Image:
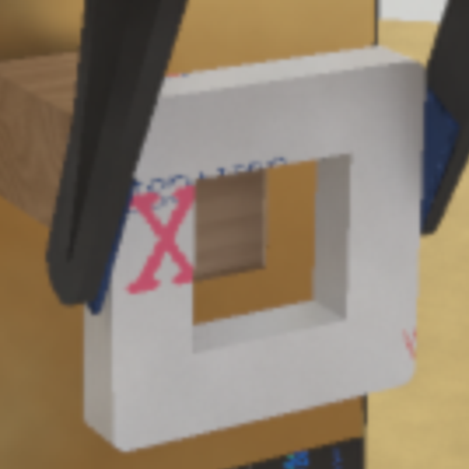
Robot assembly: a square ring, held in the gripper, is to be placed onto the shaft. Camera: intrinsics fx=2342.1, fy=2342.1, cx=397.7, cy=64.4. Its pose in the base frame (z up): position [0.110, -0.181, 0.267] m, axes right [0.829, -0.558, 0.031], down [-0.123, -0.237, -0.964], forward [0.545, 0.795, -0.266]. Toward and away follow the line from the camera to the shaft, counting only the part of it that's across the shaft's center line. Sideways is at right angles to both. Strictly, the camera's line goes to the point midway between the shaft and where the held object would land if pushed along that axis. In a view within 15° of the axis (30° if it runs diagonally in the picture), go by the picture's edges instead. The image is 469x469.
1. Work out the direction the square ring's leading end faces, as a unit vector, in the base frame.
[0.00, 1.00, 0.00]
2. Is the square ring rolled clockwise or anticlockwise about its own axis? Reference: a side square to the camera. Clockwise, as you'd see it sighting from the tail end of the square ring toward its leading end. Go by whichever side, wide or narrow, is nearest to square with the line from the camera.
Anticlockwise
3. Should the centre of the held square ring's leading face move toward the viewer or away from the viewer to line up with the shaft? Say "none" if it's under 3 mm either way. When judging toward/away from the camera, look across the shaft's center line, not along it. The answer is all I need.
none
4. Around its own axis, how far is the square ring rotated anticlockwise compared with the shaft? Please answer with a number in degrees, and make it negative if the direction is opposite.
0
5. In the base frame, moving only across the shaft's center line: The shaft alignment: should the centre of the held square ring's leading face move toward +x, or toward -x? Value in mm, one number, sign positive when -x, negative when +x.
0
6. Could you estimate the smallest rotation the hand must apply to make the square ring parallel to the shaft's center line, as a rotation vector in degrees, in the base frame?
[0, 0, 0]
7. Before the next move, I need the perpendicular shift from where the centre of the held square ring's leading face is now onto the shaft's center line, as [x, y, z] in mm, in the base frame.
[0.0, 0.0, 0.0]
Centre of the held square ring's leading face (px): (240, 233)
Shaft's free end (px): (213, 217)
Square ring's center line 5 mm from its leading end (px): (256, 242)
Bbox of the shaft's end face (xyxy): [161, 153, 264, 282]
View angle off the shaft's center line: 35°
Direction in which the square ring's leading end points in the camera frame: [-0.56, -0.24, 0.80]
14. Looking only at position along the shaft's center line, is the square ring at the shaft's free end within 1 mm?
No
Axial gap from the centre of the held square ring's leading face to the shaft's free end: 8 mm
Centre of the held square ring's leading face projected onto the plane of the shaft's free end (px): (213, 217)
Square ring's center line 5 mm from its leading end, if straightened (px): (256, 242)
